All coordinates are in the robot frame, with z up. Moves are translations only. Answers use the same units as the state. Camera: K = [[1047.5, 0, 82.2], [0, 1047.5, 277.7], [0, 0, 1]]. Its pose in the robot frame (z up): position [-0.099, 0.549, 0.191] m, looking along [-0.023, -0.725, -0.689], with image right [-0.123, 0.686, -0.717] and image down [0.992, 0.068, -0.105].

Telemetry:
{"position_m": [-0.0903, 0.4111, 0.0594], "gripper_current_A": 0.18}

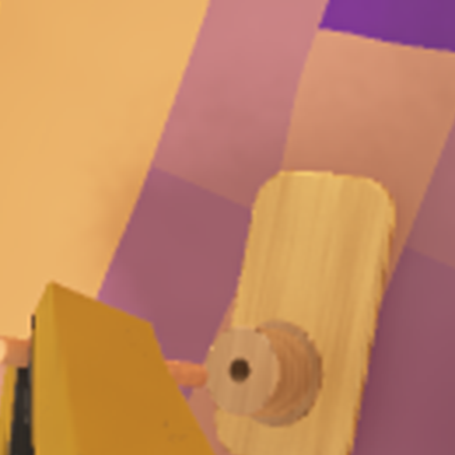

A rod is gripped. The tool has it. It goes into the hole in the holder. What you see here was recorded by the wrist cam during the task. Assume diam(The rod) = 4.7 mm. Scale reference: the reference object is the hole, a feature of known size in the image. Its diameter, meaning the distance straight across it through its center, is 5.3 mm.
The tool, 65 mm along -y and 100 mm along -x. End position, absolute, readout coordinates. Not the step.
[-0.1903, 0.3461, 0.0594]

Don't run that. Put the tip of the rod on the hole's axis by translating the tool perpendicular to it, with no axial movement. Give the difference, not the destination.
[-0.0019, 0.0021, 0.0000]
